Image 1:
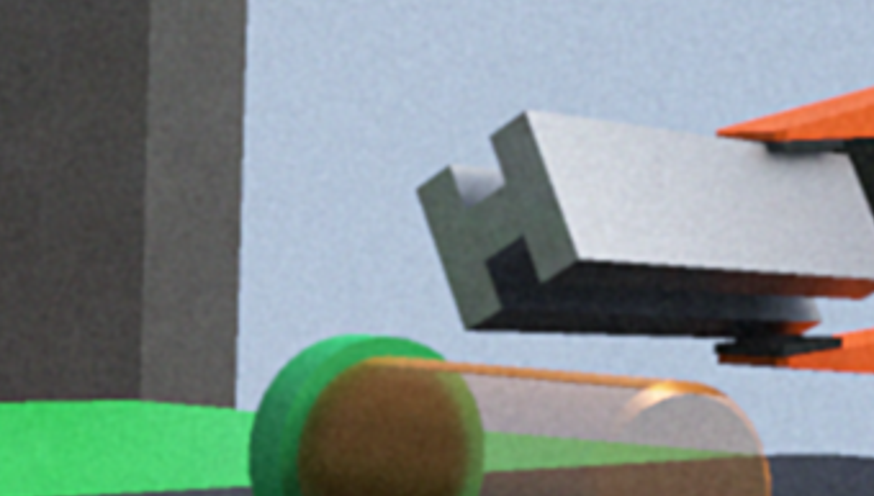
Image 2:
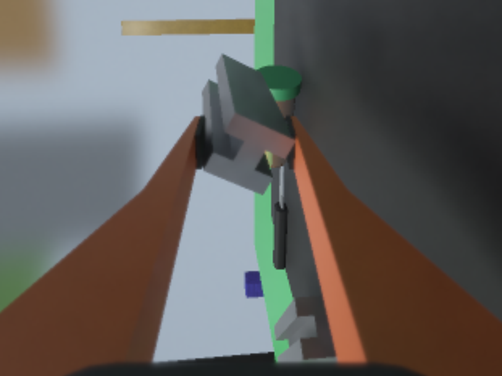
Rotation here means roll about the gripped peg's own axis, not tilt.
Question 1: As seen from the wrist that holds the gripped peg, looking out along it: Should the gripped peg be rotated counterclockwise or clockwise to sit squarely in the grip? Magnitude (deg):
28° counterclockwise

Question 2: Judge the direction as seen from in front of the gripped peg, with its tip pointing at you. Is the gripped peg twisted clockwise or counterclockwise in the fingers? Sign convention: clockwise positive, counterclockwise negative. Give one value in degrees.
-28

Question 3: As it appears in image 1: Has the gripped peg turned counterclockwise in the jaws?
Yes

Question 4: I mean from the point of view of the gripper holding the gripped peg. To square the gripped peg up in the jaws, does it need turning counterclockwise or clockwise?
Counterclockwise

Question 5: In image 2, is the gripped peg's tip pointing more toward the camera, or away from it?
Away
